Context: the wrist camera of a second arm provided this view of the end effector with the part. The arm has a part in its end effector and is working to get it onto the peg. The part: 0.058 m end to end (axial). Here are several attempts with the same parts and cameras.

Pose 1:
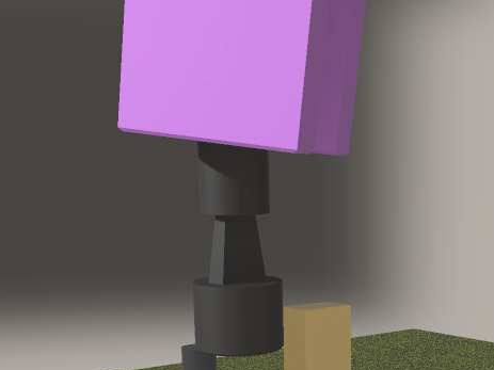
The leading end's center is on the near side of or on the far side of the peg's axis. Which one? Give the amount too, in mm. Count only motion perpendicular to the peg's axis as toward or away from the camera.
Near side, 3.3 mm
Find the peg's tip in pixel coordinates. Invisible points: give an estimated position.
(198, 346)
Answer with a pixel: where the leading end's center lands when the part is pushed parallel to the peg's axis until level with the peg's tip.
(240, 349)

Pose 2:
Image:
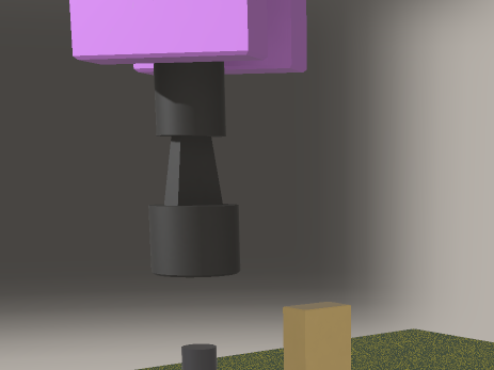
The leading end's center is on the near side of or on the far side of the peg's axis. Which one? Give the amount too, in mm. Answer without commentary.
0.0 mm
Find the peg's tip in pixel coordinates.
(198, 346)
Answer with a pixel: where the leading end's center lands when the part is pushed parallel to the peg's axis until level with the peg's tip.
(198, 346)

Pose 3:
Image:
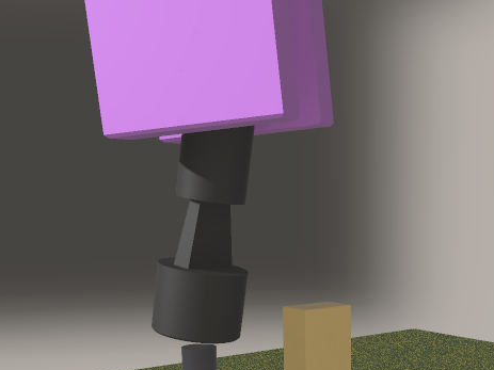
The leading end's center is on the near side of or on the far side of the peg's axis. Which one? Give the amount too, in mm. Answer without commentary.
Near side, 2.3 mm
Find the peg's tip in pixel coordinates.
(198, 346)
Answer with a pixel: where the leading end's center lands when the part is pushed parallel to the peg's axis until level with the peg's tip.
(196, 349)

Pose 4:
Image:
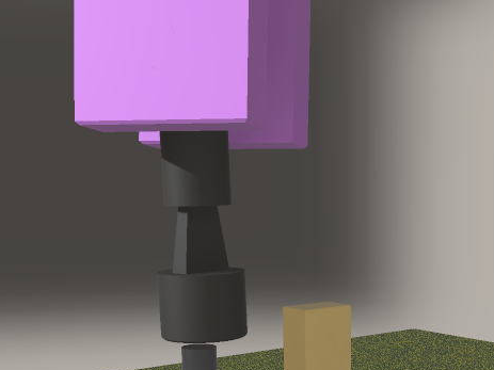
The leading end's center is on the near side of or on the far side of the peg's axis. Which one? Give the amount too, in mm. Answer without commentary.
Far side, 2.0 mm
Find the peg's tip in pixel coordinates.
(198, 346)
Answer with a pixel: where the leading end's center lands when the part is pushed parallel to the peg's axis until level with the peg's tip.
(205, 344)

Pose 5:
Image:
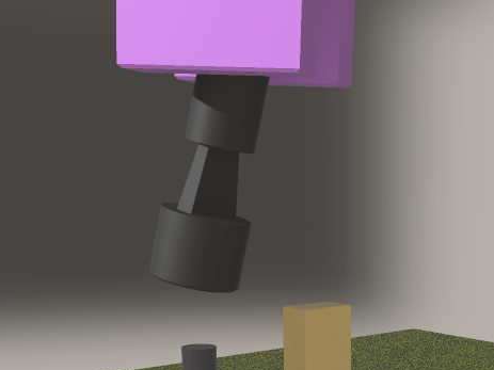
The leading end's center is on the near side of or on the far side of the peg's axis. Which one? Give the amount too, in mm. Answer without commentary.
Near side, 2.4 mm
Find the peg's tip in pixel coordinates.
(198, 346)
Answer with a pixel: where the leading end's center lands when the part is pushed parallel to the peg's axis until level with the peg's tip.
(196, 349)

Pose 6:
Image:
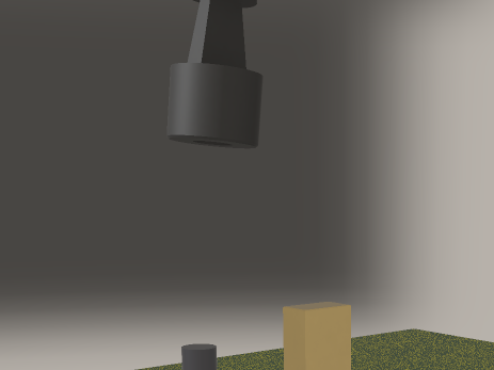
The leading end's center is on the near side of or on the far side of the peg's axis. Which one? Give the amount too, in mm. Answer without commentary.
Near side, 1.2 mm
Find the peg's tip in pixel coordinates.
(198, 346)
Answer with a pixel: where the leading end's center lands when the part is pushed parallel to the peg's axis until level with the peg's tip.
(218, 347)

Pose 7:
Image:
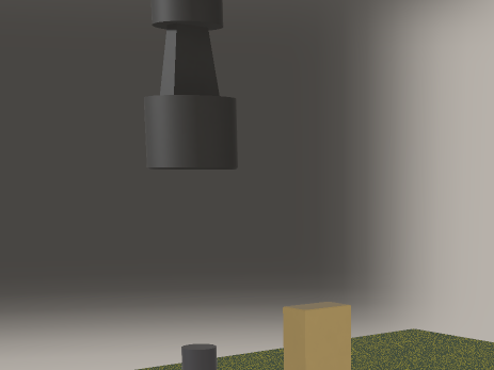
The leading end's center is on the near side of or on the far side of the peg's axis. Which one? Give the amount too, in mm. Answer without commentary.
0.0 mm
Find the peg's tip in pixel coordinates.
(198, 346)
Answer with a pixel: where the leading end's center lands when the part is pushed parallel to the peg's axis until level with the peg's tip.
(199, 346)

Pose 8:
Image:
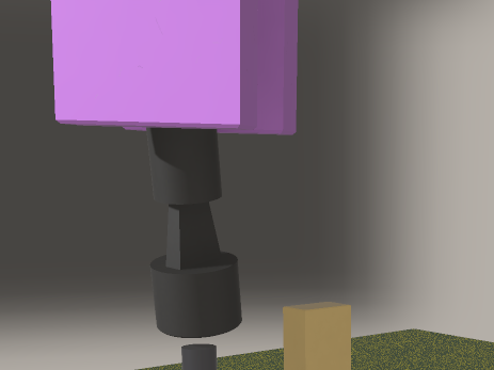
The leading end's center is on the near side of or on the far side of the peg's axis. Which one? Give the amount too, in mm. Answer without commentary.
Far side, 3.7 mm
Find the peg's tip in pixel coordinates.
(198, 346)
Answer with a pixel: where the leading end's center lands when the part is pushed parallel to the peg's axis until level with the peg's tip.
(200, 342)
